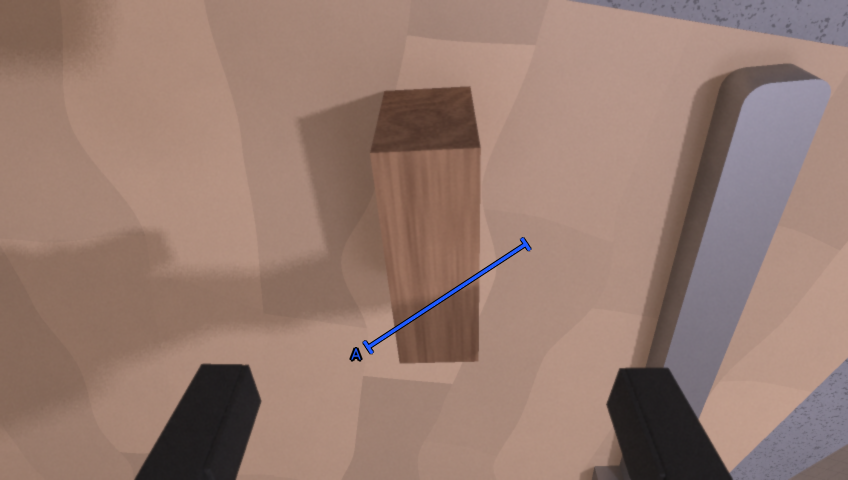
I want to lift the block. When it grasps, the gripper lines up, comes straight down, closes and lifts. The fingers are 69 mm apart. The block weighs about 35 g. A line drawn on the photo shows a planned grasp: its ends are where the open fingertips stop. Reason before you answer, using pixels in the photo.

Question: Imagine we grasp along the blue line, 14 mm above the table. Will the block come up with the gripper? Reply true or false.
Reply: Open fingertips: (368, 347) and (525, 244)
Way in: clear.
The fingers overlap it by 23 mm from their tips.
They meet a corner or a slope.
That's too steep for friction to hold.
Answer: false
